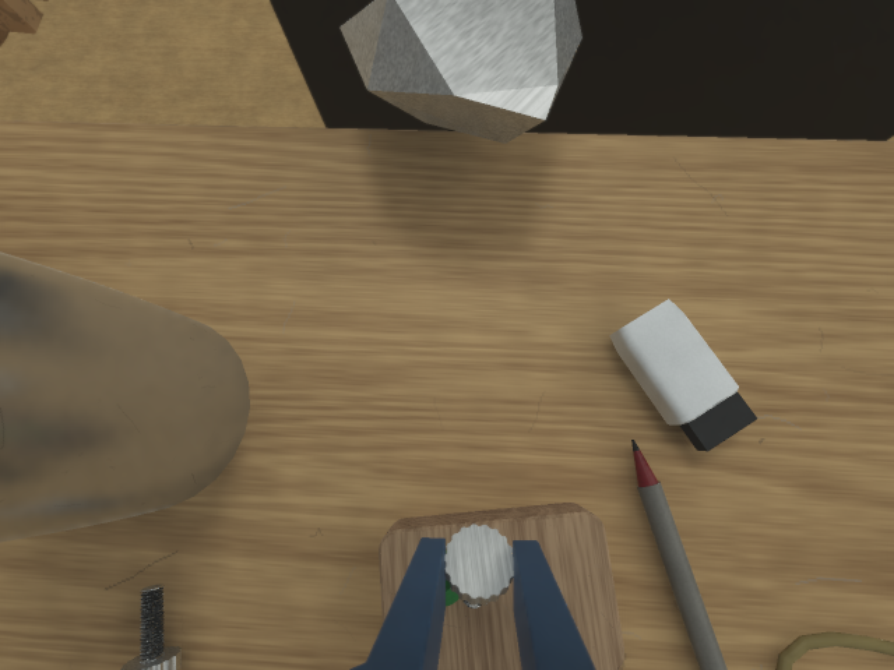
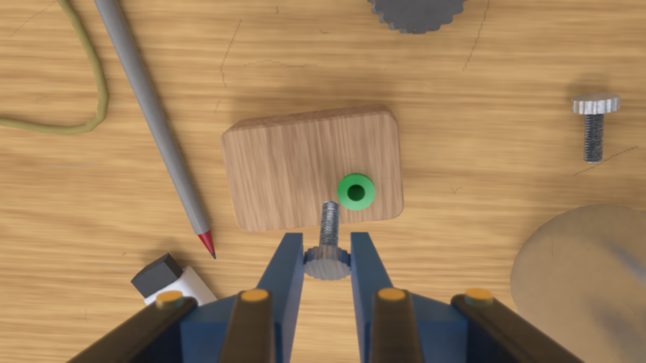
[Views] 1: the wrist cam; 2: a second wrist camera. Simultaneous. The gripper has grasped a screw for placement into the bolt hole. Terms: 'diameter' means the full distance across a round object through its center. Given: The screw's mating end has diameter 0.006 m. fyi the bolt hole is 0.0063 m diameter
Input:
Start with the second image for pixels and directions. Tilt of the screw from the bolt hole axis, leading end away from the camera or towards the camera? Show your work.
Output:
If it were straight, the screw would be seen about 22° from end-on
It's seen about 56° from end-on
Its tail end leans 56 - 22 = 34° away from the camera, so its leading end points towards the camera
Final answer: Towards
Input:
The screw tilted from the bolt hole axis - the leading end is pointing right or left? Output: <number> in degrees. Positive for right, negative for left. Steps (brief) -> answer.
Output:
Leading end at (331, 205)
20 mm back along its center line: (327, 261)
If it were straight, that would be at (328, 232)
The difference has a component of 1.5 px left
At about 3.48 px/mm, that's 1.5 / 3.48 = 0.4 mm
Its tail end leans asin(0.4 / 20) = 1° that way, so its leading end points right
Final answer: 1
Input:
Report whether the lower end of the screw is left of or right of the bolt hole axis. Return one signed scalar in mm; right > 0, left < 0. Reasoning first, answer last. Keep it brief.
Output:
Leading end at (331, 205), bolt hole at (356, 192)
Gap along the axis ≈ 11.2 mm
Pushed straight in, it lands at (332, 193)
Its miss has a component of 23.7 px left
Scale that way ≈ 2.87 px/mm
Offset = 23.7 / 2.87 = 8.3 mm
Final answer: -8.3
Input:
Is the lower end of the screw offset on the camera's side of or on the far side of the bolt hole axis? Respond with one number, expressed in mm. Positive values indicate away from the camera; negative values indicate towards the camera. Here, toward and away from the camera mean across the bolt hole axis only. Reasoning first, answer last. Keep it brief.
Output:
The second image: leading end at (331, 205), bolt hole at (356, 192)
The first image: leading end at (473, 594), bolt hole at (440, 579)
Let g be the gap along the axis, d the offset away from the second image's camera, and s the offset to the right in the second image
s ≈ -8.2 mm
In the second image it looks 3.6 mm out along the axis: 0.35 g + 0.93 d + 0.07 s = 3.6
In the first image it looks 2.0 mm out along the axis: 0.28 g - 0.95 d + 0.11 s = 2.0
Solving: g = 11.2 mm, d = 0.3 mm
Final answer: 0.3
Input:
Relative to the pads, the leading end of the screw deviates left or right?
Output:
Right
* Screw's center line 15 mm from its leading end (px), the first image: (477, 573)
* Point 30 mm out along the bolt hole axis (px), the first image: (433, 627)
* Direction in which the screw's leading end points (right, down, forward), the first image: [-0.01, 0.72, 0.70]
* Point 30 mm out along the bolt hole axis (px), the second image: (358, 230)
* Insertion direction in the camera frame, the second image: [0.05, -0.32, 0.94]
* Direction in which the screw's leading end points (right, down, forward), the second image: [0.07, -0.79, 0.61]
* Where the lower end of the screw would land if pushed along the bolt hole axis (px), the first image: (472, 579)
